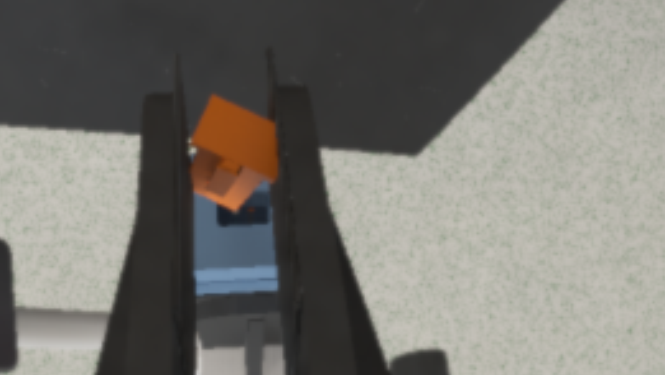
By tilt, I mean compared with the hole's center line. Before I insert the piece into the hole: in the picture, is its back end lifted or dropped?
Dropped
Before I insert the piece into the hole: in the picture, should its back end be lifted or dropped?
Lifted
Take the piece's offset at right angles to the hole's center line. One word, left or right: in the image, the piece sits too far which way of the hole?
left
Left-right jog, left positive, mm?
-3.6 mm
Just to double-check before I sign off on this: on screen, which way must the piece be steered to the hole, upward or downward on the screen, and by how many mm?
Upward, 1.6 mm
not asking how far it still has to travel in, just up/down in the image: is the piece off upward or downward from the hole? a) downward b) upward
a
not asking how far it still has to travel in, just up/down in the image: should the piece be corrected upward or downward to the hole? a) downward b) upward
b
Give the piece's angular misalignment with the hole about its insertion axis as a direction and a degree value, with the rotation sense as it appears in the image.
clockwise 27 deg
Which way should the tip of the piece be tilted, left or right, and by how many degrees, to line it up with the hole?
Right, 7 degrees
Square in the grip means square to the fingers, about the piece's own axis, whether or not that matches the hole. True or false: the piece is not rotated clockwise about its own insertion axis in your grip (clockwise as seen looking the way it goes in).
False
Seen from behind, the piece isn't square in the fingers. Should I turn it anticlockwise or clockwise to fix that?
anticlockwise
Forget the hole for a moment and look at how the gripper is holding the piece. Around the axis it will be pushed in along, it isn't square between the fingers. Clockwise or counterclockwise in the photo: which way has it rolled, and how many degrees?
clockwise, 27 degrees
